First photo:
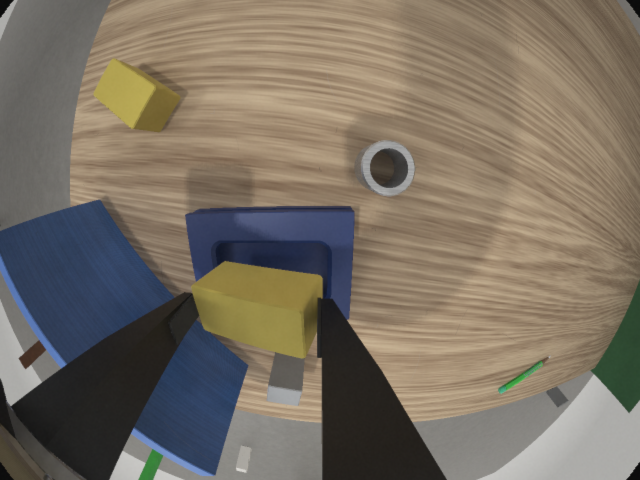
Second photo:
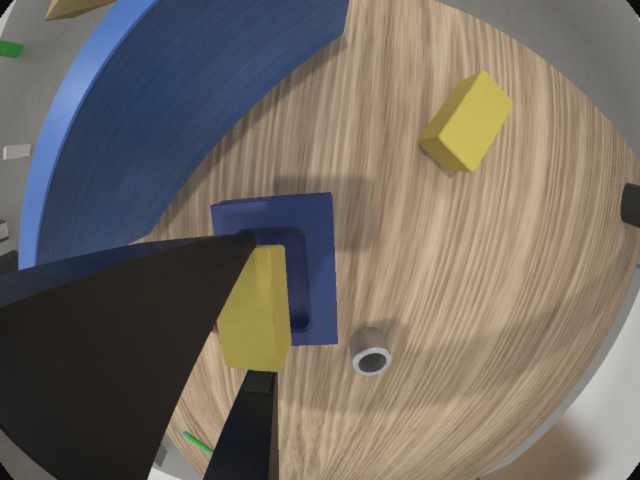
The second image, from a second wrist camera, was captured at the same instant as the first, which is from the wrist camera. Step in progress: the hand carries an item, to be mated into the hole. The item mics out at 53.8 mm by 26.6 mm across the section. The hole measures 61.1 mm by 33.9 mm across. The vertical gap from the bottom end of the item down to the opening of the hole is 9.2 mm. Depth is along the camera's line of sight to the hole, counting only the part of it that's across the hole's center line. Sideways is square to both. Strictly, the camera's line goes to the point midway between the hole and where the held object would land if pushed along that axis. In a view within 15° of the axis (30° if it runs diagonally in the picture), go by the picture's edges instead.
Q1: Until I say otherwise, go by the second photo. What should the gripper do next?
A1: Swing the item's rear end 10 degrees right and 12 degrees away from the camera, pivoting on its leading end. Shift the item 3 mm right and 4 mm toward the camera. Then guide it straight in.
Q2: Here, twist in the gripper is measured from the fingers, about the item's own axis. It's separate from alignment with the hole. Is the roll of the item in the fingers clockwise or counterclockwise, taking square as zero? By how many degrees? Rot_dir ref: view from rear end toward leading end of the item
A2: counterclockwise, 1 degree
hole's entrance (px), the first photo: (269, 274)
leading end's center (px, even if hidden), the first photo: (270, 290)
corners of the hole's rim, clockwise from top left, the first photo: (212, 243), (328, 244), (327, 302), (221, 299)
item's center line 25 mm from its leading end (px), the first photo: (245, 320)
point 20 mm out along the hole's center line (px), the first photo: (261, 293)
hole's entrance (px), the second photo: (274, 286)
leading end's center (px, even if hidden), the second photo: (262, 298)
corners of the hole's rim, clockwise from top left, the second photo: (235, 233), (300, 229), (309, 330), (254, 330)
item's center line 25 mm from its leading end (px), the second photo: (245, 313)
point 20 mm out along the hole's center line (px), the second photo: (267, 306)
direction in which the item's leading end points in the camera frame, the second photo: [0.08, -0.03, 1.00]
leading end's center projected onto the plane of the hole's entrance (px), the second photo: (266, 289)
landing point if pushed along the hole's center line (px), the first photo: (274, 282)
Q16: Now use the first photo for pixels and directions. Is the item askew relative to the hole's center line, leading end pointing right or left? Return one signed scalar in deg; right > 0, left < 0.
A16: 13
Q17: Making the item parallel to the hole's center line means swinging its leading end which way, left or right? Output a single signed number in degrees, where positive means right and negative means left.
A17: -13
